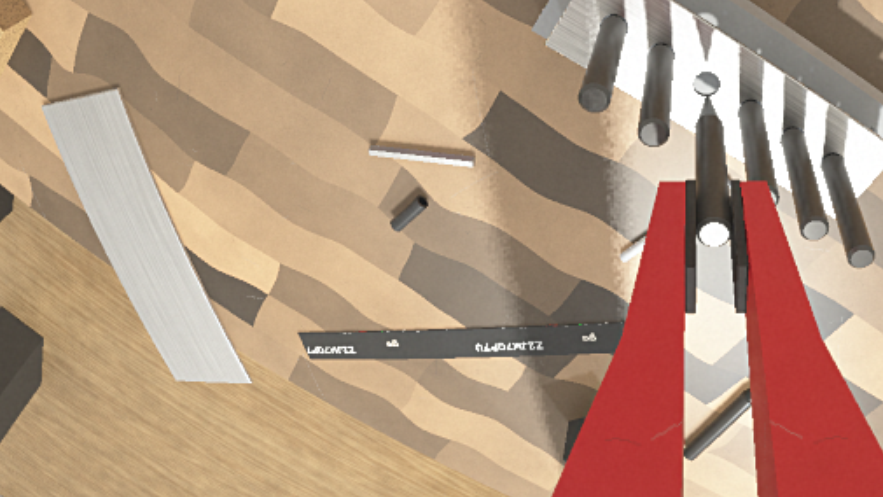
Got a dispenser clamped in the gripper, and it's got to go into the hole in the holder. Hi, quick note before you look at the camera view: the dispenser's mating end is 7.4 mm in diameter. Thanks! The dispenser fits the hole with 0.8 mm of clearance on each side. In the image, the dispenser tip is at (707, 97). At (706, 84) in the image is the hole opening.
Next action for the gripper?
It's lined up and straight, so push it straight in.
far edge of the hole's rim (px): (707, 96)
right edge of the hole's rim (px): (720, 83)
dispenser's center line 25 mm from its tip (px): (709, 134)
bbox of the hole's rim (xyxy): [692, 71, 720, 96]
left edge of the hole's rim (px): (692, 84)
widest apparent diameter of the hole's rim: 28 px
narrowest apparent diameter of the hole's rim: 25 px
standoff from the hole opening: 10.8 mm
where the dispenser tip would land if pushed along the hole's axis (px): (706, 84)
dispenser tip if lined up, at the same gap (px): (707, 97)
